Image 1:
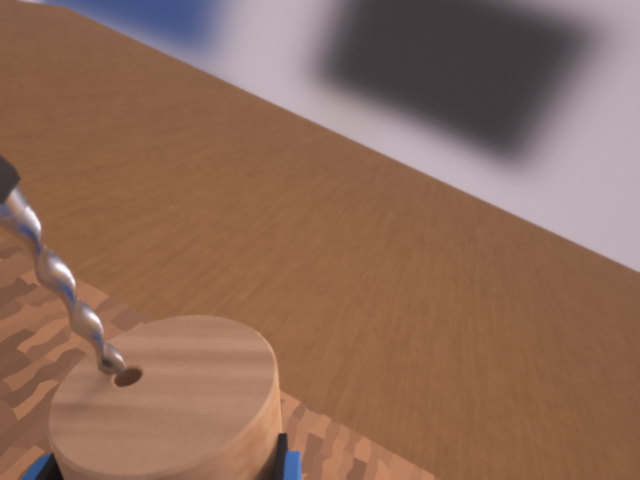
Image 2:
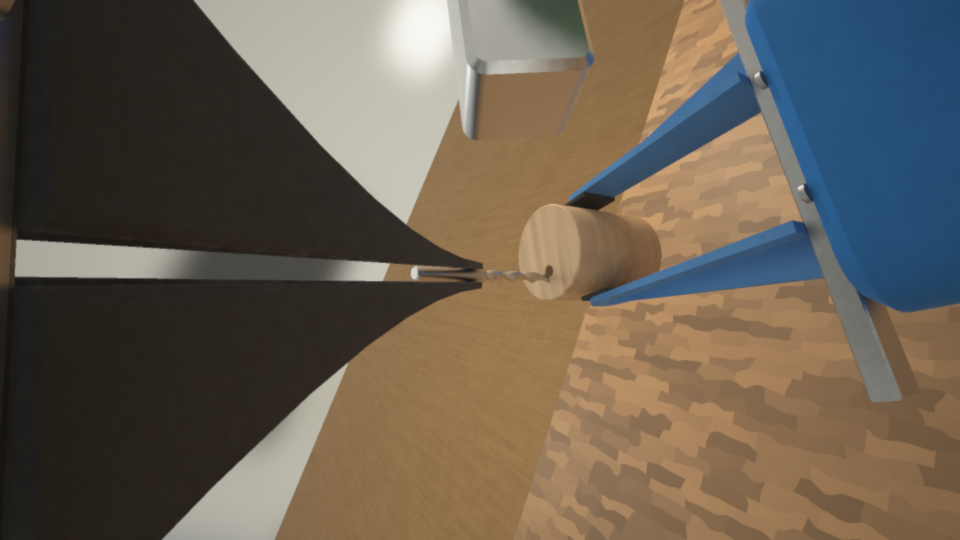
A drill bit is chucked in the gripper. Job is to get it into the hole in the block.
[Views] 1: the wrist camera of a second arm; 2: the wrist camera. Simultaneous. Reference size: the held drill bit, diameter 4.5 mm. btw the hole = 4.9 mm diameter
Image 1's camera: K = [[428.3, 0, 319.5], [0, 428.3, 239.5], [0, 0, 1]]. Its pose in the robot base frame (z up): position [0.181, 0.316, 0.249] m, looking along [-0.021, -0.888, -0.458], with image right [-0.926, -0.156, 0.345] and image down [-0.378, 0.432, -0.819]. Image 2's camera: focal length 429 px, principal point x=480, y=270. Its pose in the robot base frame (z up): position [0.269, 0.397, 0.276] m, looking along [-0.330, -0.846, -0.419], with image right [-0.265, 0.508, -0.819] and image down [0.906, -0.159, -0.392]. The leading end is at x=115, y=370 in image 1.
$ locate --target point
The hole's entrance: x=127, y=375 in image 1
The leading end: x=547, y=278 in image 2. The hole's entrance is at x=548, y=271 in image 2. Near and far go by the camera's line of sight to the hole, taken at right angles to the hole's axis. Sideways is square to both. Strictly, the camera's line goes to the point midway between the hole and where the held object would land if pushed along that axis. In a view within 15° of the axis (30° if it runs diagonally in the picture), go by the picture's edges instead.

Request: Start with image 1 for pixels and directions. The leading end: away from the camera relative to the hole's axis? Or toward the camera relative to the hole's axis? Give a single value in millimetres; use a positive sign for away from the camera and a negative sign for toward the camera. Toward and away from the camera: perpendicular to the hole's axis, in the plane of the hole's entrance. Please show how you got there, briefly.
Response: Image 1: leading end at x=115, y=370, hole at x=127, y=375
Image 2: leading end at x=547, y=278, hole at x=548, y=271
Let g be the gap along the axis, d the offset away from image 1's camera, and s the offset to the right in image 1
s ≈ -1.8 mm
In image 1 it looks 1.8 mm out along the axis: 0.78 g + 0.63 d + 0.01 s = 1.8
In image 2 it looks 2.9 mm across the axis (down is positive): 0.78 d - 0.62 s = 2.9
Solving: g = 0.5 mm, d = 2.3 mm
Answer: +2.3
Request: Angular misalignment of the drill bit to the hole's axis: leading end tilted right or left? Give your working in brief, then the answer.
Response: Leading end at x=115, y=370
30 mm back along its center line: x=36, y=248
If it were straight, that would be at x=73, y=225
The difference has a component of 40.7 px left
At about 7.61 px/mm, that's 40.7 / 7.61 = 5.3 mm
Its rear end leans asin(5.3 / 30) = 10° that way, so its leading end points right
Answer: right
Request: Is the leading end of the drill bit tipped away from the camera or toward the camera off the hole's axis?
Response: away
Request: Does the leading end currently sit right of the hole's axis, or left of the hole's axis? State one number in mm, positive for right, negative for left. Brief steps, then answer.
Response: Leading end at x=115, y=370, hole at x=127, y=375
Gap along the axis ≈ 0.4 mm
Pushed straight in, it lands at x=115, y=371
Its miss has a component of 10.5 px left
Scale that way ≈ 6.0 px/mm
Offset = 10.5 / 6.0 = 1.8 mm
Answer: -1.8
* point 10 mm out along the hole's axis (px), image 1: x=115, y=332
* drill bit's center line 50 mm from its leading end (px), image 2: x=455, y=274
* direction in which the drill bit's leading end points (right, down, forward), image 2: [0.72, 0.04, 0.69]
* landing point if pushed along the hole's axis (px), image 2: x=548, y=278
